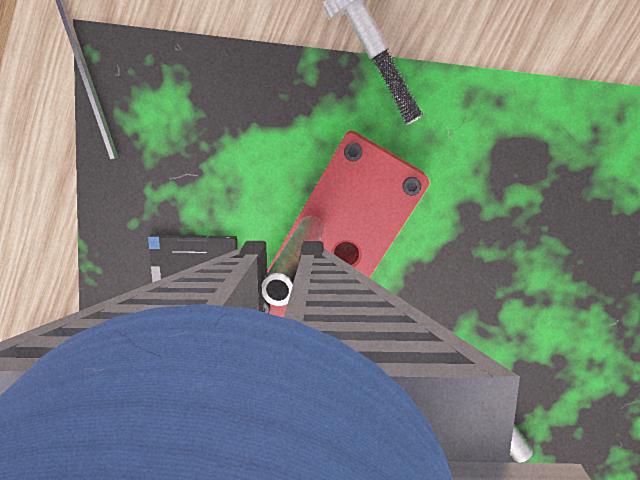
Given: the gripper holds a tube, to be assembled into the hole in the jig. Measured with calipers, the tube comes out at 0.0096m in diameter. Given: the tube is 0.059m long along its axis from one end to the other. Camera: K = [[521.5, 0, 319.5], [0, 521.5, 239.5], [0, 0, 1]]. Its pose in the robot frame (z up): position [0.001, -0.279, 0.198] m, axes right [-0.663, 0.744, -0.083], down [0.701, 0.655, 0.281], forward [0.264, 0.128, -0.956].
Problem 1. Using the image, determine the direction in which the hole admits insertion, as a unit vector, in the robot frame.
[0.00, 0.00, -1.00]
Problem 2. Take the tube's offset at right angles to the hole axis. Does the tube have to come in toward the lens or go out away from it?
out
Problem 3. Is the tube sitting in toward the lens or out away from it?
in
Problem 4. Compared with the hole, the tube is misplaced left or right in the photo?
Left
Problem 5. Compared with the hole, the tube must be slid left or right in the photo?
Right
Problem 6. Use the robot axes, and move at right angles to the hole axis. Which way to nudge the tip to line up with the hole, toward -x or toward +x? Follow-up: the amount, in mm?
-x, 0.2 mm
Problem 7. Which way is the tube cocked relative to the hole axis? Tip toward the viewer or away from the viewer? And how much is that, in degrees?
Toward, 2°
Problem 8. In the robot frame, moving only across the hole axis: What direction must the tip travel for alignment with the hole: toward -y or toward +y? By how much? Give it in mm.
+y, 17.2 mm
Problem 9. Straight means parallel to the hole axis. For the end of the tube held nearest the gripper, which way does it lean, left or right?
left
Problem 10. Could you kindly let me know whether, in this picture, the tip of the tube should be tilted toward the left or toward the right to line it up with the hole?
The tip should be tilted toward the left.
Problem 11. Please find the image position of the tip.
(311, 227)
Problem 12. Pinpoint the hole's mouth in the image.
(346, 254)
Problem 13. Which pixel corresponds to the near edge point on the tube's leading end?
(314, 215)
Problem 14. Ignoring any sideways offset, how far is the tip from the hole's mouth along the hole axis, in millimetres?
3.3 mm
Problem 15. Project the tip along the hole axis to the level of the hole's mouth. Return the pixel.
(312, 225)
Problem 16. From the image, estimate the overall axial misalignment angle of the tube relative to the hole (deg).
4°
